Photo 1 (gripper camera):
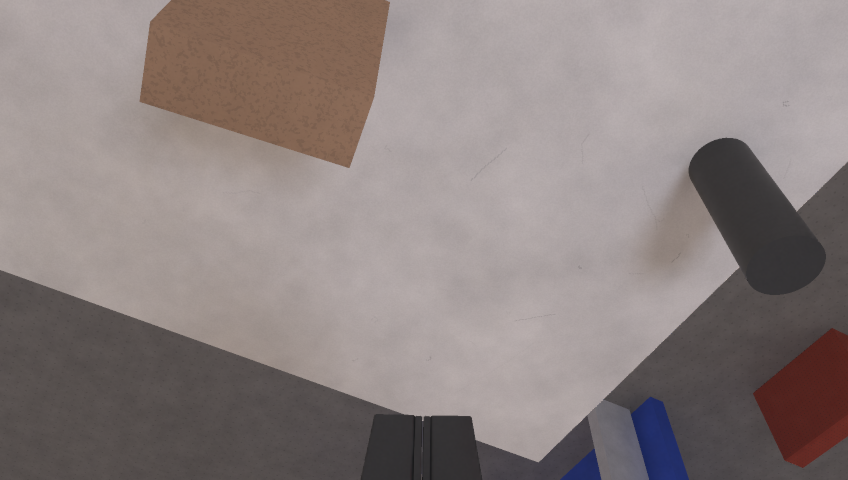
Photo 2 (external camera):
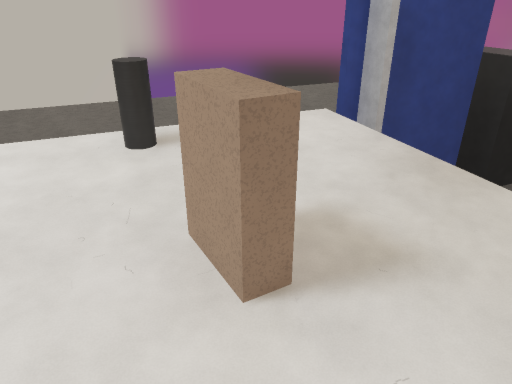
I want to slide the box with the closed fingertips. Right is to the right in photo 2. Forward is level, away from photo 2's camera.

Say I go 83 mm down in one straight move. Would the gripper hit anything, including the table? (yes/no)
no
